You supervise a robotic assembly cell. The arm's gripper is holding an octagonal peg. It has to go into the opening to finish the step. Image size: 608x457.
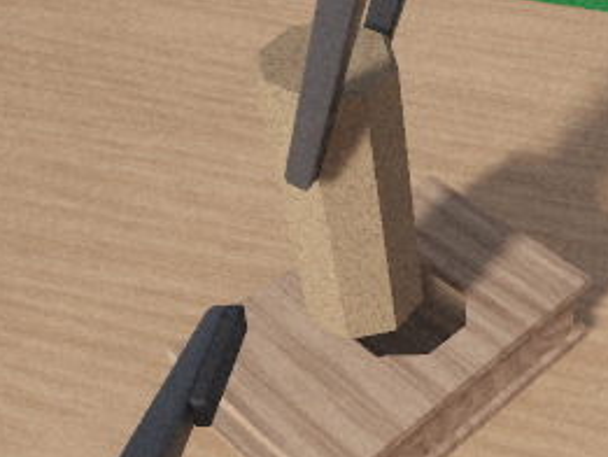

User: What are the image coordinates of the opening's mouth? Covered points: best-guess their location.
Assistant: [404, 308]
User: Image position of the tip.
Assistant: [364, 297]
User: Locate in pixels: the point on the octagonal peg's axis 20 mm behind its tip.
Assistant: [353, 230]
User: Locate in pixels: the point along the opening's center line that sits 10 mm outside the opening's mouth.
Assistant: [401, 278]
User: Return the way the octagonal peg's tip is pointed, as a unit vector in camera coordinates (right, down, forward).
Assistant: [-0.01, 0.69, 0.72]
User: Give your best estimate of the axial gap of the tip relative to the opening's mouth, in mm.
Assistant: 11.2
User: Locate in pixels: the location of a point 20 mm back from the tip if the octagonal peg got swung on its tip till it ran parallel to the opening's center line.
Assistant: [353, 230]
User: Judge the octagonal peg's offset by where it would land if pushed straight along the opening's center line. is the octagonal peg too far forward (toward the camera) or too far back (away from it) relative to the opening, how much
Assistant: too far forward, 5.3 mm
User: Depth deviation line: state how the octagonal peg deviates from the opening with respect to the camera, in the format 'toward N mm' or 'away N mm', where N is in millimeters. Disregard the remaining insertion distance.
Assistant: toward 5.3 mm
